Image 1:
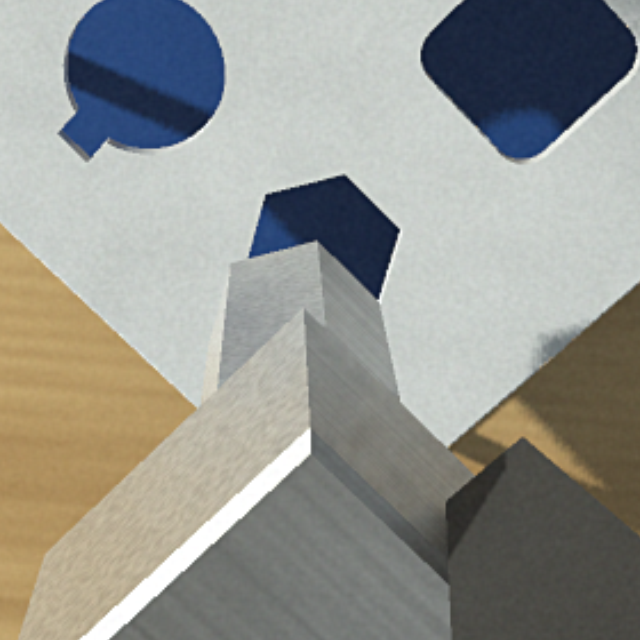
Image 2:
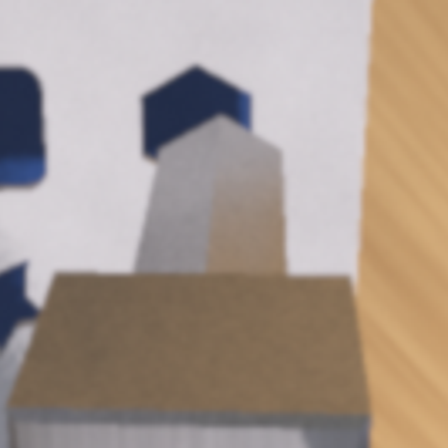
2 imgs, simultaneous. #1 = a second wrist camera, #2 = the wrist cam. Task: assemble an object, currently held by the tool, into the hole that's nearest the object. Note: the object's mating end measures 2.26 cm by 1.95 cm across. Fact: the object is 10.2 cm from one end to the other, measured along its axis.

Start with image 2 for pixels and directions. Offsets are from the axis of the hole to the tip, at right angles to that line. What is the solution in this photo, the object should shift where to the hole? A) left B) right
A

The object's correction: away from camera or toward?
Toward the camera.

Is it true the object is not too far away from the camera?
No

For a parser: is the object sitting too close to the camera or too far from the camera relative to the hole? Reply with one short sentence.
It is too far from the camera.

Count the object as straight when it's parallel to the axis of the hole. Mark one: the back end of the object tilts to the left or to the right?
left

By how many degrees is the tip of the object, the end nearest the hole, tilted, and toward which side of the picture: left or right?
3° to the right
